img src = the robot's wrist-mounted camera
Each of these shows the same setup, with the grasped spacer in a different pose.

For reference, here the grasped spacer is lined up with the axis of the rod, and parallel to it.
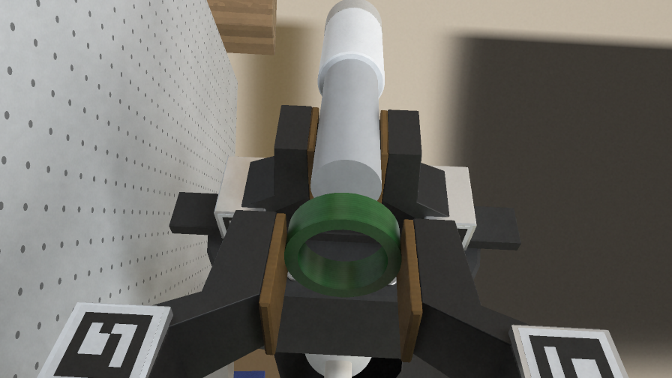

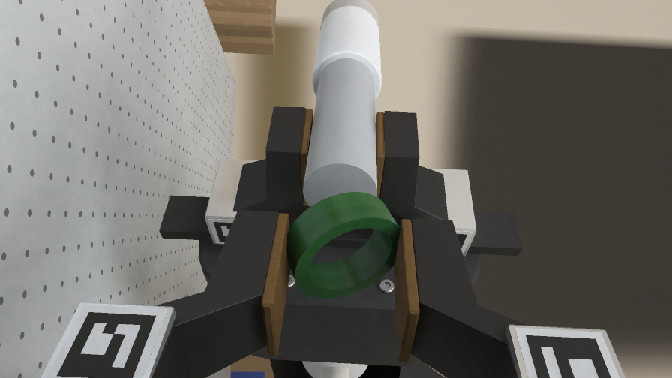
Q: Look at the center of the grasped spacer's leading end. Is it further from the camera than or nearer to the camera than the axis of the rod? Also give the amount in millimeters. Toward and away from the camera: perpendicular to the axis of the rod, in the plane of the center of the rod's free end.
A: further, 2 mm
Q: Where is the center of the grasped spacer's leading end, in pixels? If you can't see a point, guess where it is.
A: (337, 233)
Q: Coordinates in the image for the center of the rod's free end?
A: (340, 193)
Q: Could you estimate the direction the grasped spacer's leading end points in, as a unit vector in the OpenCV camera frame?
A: [-0.35, -0.64, 0.68]

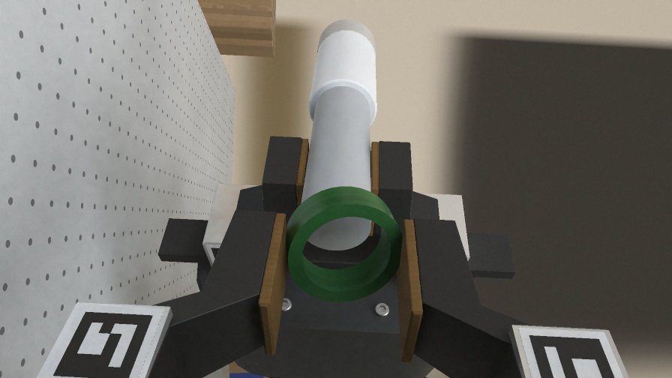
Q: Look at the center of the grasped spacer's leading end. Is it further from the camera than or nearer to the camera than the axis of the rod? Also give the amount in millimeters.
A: nearer, 5 mm
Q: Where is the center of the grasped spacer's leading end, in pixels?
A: (340, 234)
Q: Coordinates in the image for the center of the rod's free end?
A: (334, 226)
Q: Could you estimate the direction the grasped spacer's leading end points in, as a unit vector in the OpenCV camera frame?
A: [-0.17, -0.46, 0.87]

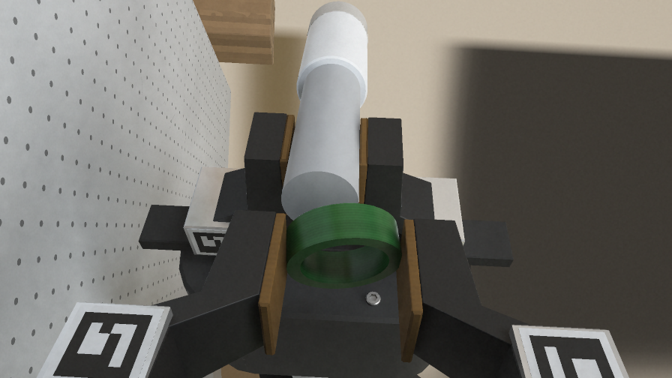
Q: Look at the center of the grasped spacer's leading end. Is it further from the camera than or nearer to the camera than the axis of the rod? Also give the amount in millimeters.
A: further, 3 mm
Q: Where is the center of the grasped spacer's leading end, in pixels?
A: (341, 232)
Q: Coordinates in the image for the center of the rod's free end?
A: (319, 201)
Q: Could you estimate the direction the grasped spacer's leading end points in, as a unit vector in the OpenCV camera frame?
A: [-0.08, -0.83, 0.56]

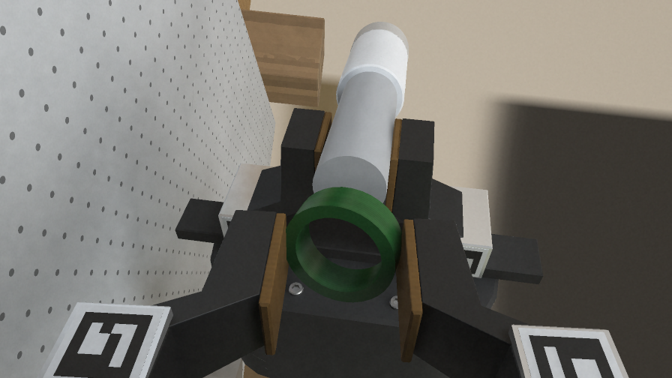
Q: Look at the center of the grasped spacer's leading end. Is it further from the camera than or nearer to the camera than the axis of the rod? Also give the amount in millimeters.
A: further, 6 mm
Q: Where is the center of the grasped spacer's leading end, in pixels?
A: (348, 235)
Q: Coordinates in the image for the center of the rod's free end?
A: (349, 188)
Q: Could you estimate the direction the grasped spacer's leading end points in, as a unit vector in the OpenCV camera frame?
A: [0.31, -0.48, 0.82]
